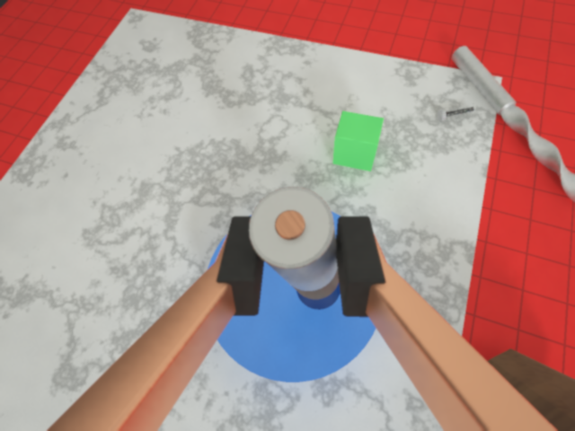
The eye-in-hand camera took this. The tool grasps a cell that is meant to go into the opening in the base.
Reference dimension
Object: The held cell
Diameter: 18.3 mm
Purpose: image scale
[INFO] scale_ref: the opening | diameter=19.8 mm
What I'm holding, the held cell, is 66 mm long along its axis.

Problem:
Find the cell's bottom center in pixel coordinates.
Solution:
[315, 275]
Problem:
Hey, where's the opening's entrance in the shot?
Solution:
[318, 286]
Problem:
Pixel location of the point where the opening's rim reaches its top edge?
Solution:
[317, 265]
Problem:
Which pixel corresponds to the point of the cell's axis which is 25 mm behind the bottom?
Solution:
[309, 262]
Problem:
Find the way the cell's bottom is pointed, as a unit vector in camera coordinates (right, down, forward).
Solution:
[0.15, 0.32, 0.94]
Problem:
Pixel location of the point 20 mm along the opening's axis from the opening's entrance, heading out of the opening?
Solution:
[318, 275]
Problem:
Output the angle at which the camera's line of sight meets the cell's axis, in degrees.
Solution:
10°
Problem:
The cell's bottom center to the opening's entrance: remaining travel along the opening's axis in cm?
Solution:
Can't tell exactly when looking along the axis: probably 1.3 to 3 cm. A side view would settle it.
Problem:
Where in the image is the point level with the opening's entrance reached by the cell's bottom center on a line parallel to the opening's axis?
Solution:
[315, 289]
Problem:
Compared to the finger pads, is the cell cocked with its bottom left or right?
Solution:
Right
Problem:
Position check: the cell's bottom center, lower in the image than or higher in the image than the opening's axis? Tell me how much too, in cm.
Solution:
Lower, 0.1 cm
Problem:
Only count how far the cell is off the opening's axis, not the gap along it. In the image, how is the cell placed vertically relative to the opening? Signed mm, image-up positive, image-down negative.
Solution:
-1 mm
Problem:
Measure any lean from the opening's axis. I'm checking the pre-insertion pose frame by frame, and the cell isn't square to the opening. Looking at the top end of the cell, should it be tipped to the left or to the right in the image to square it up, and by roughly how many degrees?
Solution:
To the right, about 5°
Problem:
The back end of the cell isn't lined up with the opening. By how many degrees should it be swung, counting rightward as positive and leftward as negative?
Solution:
+5°
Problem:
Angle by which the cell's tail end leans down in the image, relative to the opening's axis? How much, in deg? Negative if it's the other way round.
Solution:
6
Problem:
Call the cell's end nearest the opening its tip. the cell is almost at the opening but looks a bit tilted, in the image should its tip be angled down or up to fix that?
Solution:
its tip should be angled down.
